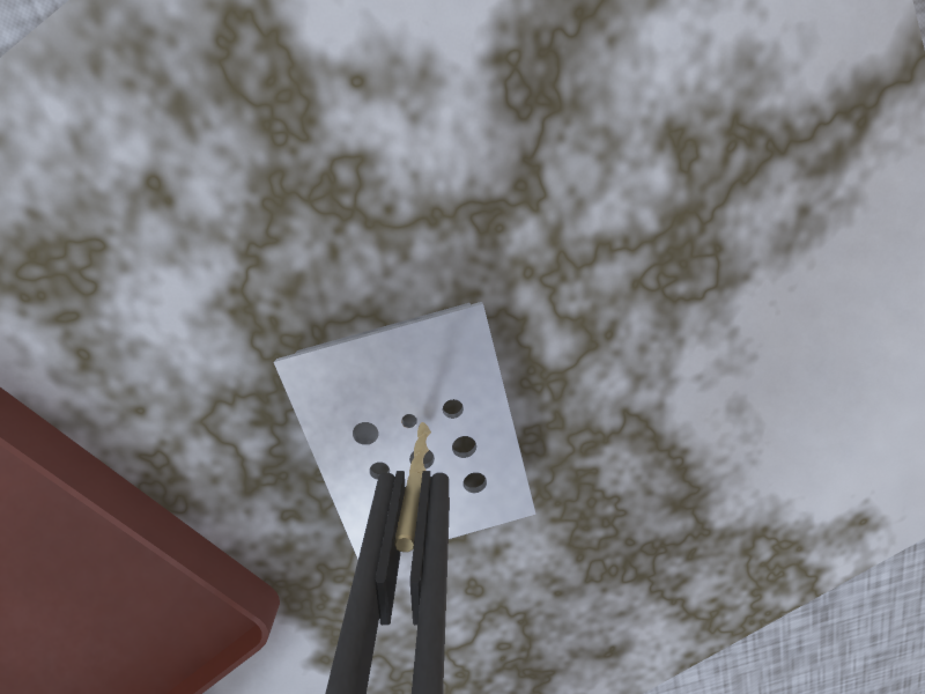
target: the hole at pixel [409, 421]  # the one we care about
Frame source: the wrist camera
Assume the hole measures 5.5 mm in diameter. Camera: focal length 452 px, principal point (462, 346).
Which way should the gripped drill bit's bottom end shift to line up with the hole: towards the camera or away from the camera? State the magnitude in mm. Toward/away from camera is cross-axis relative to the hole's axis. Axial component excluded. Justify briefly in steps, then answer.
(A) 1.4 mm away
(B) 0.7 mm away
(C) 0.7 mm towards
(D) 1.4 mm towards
Leading end at (425, 427), hole at (409, 421)
Gap along the axis ≈ 2.2 mm
Pushed straight in, it lands at (425, 424)
Its miss has a component of 3.5 px away from the camera
Scale that way ≈ 2.5 px/mm
Offset = 3.5 / 2.5 = 1.4 mm
Answer: D
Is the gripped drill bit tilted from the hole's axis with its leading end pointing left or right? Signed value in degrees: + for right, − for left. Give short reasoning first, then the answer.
Leading end at (425, 427)
50 mm back along its center line: (409, 517)
If it were straight, that would be at (429, 522)
The difference has a component of 19.6 px left
At about 4.0 px/mm, that's 19.6 / 4.0 = 4.9 mm
Its back end leans asin(4.9 / 50) = 6° that way, so its leading end points right
Answer: 6
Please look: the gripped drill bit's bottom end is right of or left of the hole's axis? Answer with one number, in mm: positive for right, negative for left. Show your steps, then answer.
Leading end at (425, 427), hole at (409, 421)
Gap along the axis ≈ 2.2 mm
Pushed straight in, it lands at (425, 424)
Its miss has a component of 15.8 px right
Scale that way ≈ 2.79 px/mm
Offset = 15.8 / 2.79 = 5.7 mm
Answer: 5.7
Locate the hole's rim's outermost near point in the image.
(409, 414)
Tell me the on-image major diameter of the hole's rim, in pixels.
15
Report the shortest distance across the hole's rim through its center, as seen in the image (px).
14
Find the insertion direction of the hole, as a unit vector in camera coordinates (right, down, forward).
[-0.10, -0.31, 0.95]
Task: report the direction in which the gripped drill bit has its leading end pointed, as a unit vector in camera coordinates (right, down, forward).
[0.00, -0.28, 0.96]
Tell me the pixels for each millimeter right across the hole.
2.8
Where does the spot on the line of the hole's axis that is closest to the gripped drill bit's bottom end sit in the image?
(409, 424)
